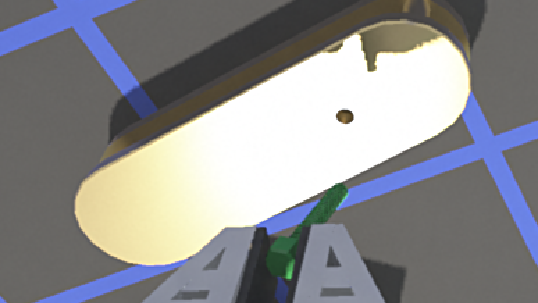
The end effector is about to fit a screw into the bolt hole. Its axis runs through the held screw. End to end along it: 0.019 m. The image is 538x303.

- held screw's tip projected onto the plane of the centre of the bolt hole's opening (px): [354, 124]
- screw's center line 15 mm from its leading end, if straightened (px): [325, 258]
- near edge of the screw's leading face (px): [342, 182]
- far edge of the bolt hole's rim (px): [343, 124]
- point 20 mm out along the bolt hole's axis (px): [327, 186]
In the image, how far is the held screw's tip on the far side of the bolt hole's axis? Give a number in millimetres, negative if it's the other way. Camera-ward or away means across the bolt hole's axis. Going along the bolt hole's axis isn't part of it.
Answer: 1.3
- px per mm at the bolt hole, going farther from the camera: 4.6
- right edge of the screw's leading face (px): [348, 193]
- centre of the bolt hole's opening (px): [345, 116]
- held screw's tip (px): [340, 189]
